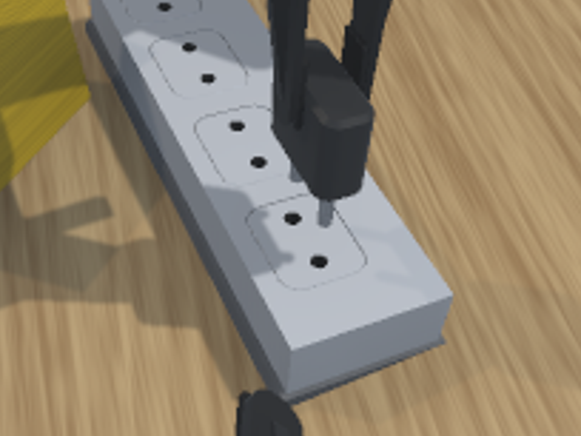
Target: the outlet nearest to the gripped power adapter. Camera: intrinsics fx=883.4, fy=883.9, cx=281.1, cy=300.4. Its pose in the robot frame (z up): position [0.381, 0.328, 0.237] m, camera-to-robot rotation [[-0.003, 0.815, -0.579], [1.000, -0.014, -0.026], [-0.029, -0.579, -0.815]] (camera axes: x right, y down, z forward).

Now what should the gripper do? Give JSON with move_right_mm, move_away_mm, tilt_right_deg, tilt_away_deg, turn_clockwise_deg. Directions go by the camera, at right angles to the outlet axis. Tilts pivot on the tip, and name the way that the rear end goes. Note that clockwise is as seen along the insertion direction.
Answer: {"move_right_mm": 0.0, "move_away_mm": 0.0, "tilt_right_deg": 0, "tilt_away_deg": 0, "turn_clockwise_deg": 0}

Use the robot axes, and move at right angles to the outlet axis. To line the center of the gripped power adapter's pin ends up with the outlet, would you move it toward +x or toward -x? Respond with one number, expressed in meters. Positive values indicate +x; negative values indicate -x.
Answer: 0.0000

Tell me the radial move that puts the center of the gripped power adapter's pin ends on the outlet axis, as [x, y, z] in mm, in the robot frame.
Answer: [0.0, 0.0, 0.0]

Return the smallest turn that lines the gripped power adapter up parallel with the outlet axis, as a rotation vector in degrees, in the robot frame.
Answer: [0, 0, 0]
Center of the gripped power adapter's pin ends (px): x=310, y=200
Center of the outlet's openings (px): x=305, y=239
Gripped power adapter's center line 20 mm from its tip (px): x=316, y=149
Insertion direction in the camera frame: [-0.06, 0.61, 0.79]
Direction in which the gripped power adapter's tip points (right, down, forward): [-0.06, 0.61, 0.79]
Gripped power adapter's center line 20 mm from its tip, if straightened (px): x=316, y=149
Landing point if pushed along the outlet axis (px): x=305, y=239
